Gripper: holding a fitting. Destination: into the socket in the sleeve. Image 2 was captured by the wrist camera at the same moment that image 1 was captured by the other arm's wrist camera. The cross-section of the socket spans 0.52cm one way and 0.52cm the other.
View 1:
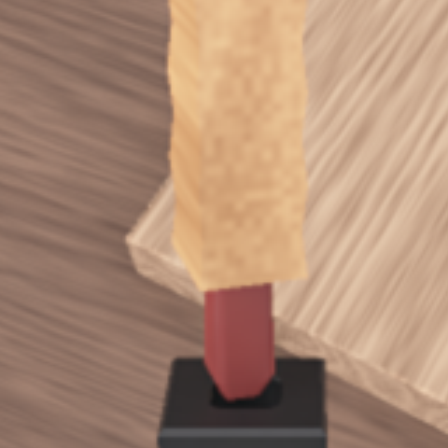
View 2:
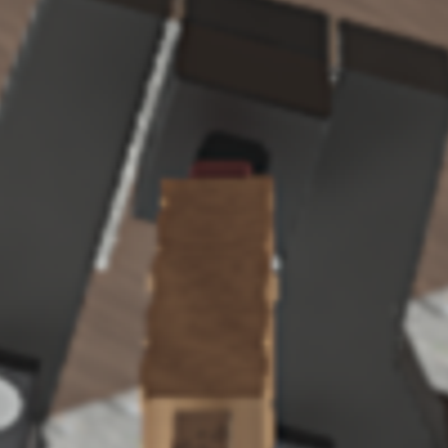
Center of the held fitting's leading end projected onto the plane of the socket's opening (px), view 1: (239, 396)
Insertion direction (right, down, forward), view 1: [0.00, 0.97, 0.24]
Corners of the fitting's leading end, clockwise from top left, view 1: (217, 383), (252, 378), (262, 394), (226, 399)
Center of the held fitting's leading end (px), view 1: (239, 388)
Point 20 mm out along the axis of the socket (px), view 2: (223, 288)
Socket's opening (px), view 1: (245, 391)
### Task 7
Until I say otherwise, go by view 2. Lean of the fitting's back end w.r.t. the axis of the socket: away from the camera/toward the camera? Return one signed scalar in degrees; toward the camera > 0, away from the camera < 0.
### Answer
0
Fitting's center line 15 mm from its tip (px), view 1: (237, 199)
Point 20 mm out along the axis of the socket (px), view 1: (242, 139)
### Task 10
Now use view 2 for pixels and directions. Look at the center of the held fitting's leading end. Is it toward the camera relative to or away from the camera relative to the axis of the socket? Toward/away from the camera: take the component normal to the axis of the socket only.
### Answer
Away
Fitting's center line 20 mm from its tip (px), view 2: (214, 300)
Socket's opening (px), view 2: (230, 168)
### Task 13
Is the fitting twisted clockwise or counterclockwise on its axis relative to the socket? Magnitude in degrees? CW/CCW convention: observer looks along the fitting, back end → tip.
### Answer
17° counterclockwise
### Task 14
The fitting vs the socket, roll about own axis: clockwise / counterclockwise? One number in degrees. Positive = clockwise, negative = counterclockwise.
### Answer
-17
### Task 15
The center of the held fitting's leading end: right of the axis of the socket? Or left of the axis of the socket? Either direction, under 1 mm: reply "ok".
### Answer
ok
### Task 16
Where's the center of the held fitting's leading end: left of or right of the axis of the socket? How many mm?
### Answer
1 mm left
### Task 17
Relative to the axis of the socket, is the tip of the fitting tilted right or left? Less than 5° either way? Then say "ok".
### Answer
ok
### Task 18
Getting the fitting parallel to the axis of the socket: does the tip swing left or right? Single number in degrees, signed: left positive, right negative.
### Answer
0
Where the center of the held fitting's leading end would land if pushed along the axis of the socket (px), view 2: (222, 176)
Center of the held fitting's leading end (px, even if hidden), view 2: (221, 179)
